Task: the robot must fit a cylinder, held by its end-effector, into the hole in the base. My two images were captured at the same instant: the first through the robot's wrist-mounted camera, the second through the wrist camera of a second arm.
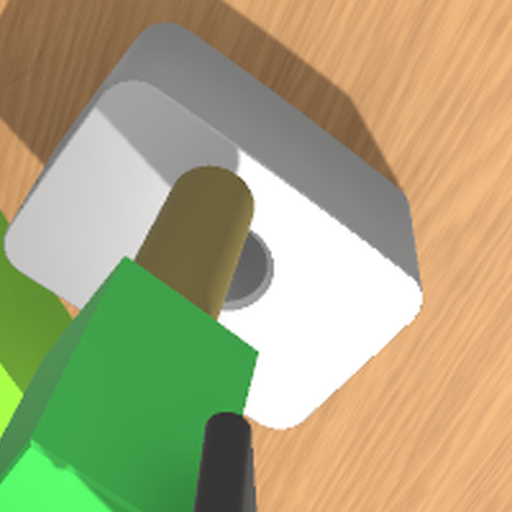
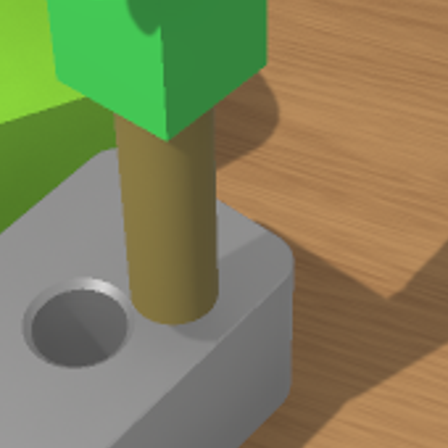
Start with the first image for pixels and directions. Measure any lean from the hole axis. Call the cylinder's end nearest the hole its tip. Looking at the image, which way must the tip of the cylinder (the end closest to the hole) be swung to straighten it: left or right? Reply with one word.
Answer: left

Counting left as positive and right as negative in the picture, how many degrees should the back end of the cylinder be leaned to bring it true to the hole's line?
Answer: -5°

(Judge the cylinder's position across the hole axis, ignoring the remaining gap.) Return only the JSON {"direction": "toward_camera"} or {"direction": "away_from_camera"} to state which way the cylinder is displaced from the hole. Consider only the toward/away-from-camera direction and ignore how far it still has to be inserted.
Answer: {"direction": "toward_camera"}

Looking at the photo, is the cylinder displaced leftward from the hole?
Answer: Yes
